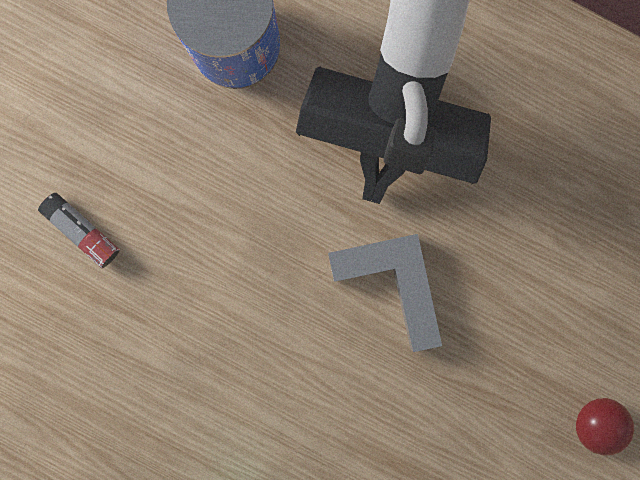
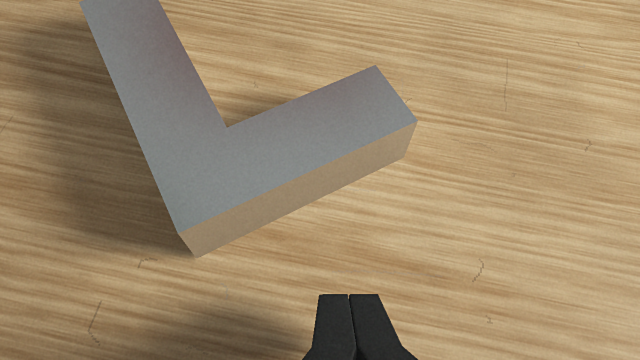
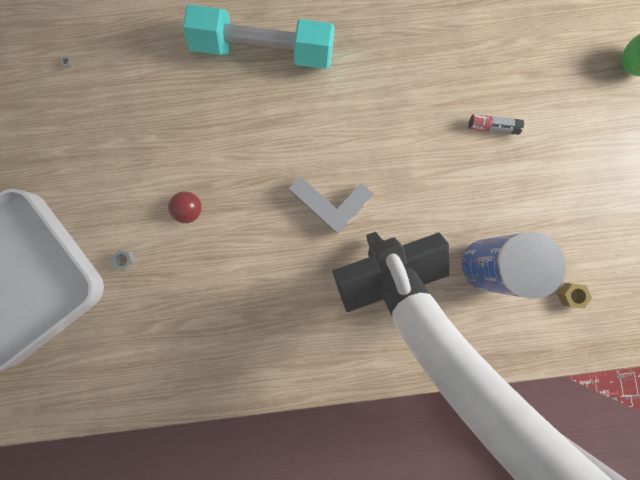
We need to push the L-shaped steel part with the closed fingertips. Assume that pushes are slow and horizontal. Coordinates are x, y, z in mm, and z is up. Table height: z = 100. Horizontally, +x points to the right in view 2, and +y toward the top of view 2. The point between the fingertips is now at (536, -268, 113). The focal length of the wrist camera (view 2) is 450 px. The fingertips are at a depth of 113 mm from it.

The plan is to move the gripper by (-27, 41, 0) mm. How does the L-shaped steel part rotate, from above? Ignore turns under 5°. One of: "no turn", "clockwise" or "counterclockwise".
no turn

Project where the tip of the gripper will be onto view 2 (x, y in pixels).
(251, 176)
